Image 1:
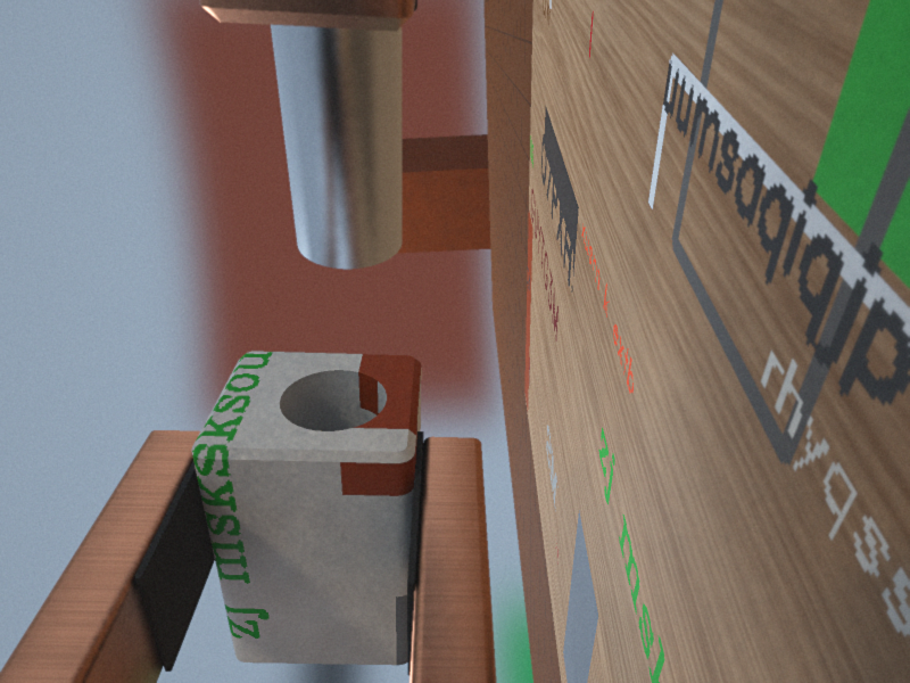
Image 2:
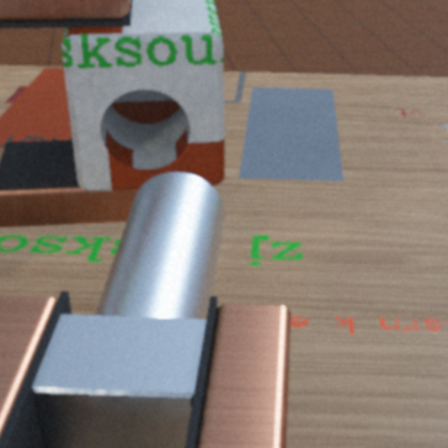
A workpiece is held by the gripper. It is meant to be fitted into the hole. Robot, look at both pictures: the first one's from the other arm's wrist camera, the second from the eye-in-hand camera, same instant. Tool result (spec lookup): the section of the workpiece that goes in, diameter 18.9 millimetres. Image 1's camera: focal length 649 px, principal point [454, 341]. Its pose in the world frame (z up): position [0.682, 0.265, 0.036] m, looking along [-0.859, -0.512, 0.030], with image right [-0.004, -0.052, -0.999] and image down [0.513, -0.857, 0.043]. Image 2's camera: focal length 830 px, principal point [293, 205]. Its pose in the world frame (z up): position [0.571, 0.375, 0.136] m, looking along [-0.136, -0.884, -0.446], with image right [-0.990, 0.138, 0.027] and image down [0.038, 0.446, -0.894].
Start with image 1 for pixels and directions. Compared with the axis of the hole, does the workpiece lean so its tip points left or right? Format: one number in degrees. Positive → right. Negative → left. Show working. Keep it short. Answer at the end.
Tip at [350, 240]
30 mm back along its center line: [339, 68]
If it were straight, that would be at [341, 61]
The difference has a component of 3.1 px left
At about 6.53 px/mm, that's 3.1 / 6.53 = 0.5 mm
Its back end leans asin(0.5 / 30) = 1° that way, so its tip points right
So: 1
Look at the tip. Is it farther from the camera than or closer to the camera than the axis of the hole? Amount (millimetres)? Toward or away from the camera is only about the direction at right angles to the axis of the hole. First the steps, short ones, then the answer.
Image 1: tip at [350, 240], hole at [333, 398]
Image 2: tip at [179, 211], hole at [145, 130]
Let g be the gap along the axis, d the offset away from image 1's camera, and s the offset to the right in image 1
s ≈ 4.8 mm
In image 1 it looks 28.3 mm out along the axis: 0.82 g + 0.57 d - 0.01 s = 28.3
In image 2 it looks 6.9 mm across the axis (right is positive): 0.97 d + 0.24 s = 6.9
Solving: g = 30.5 mm, d = 5.9 mm
So: 5.9 mm farther
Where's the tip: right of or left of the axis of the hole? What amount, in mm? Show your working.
Tip at [350, 240], hole at [333, 398]
Gap along the axis ≈ 30.5 mm
Pushed straight in, it lands at [357, 380]
Its miss has a component of 24.3 px right
Scale that way ≈ 5.06 px/mm
Offset = 24.3 / 5.06 = 4.8 mm
So: 4.8 mm right
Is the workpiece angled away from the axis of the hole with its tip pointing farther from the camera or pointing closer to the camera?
Farther
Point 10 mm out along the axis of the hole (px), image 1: [330, 355]
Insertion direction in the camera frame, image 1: [-0.04, 0.86, 0.50]
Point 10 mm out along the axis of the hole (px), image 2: [145, 150]
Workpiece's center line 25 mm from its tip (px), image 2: [160, 287]
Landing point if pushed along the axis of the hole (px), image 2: [175, 143]
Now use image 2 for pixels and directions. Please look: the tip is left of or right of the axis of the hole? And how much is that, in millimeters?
6.7 mm right
